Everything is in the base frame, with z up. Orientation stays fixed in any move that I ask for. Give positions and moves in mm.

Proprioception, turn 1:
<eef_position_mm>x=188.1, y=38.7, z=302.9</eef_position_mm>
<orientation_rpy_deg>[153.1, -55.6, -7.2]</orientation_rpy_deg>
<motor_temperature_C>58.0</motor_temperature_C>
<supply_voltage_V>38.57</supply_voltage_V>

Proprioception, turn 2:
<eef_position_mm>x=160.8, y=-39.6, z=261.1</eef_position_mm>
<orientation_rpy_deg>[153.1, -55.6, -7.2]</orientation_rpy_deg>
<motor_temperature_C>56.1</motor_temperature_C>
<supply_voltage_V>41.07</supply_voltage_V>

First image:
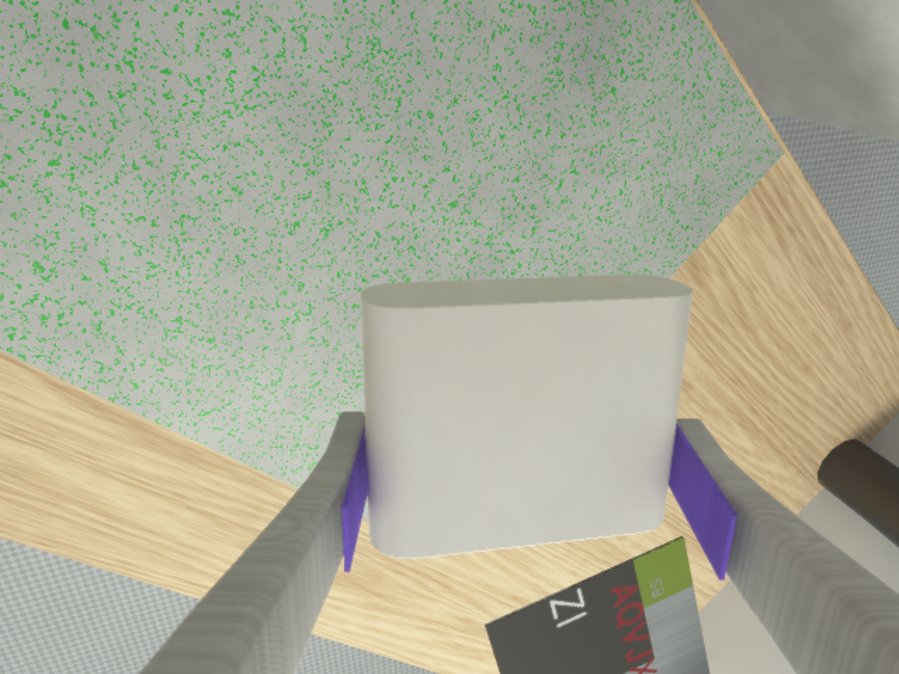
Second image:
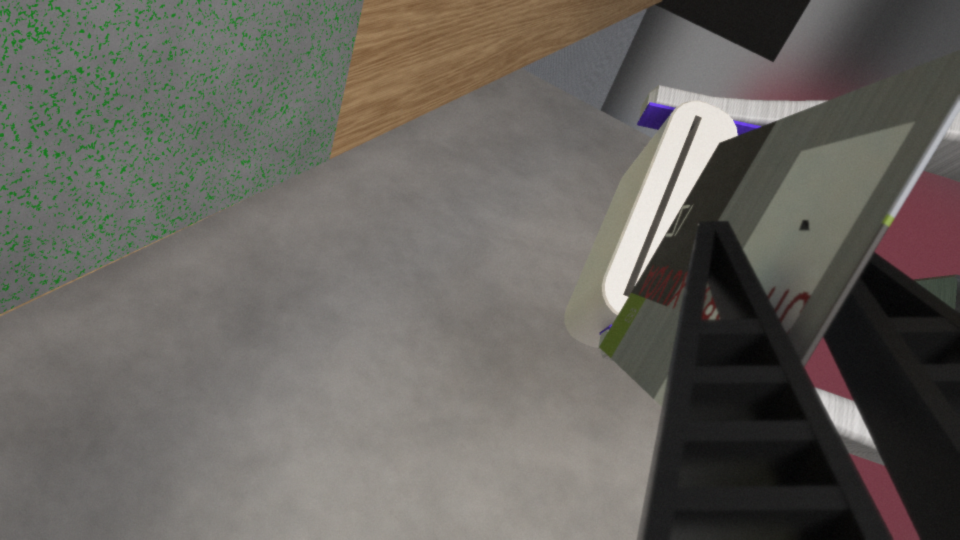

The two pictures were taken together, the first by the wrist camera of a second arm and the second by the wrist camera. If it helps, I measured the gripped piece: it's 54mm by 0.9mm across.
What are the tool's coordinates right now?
x=160.8, y=-39.6, z=261.1
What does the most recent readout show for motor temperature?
56.1 C
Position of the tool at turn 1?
x=188.1, y=38.7, z=302.9
